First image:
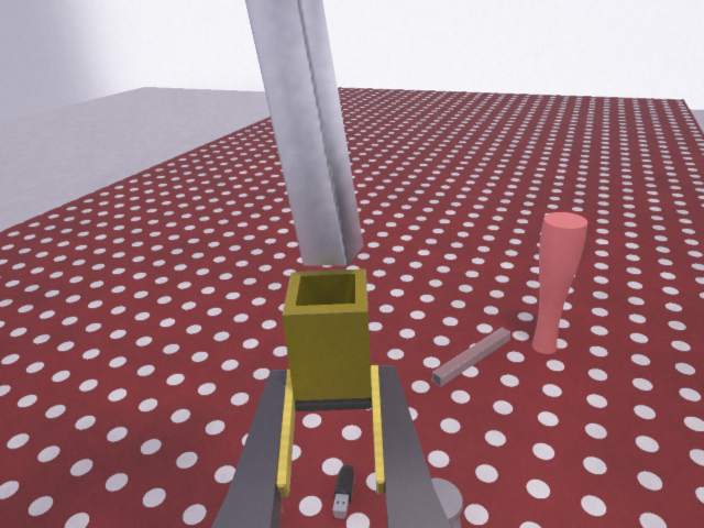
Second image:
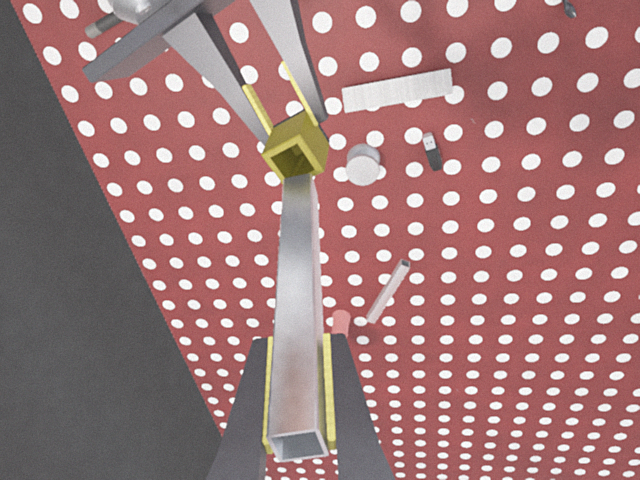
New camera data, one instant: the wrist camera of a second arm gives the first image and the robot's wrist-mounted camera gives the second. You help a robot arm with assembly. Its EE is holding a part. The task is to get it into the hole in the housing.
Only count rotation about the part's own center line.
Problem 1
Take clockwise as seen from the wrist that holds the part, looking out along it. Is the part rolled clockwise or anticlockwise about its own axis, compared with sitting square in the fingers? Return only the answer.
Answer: Anticlockwise
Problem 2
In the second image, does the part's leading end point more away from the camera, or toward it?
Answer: Away
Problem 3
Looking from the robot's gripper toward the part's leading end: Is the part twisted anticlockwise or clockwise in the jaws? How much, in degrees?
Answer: Anticlockwise, 9°
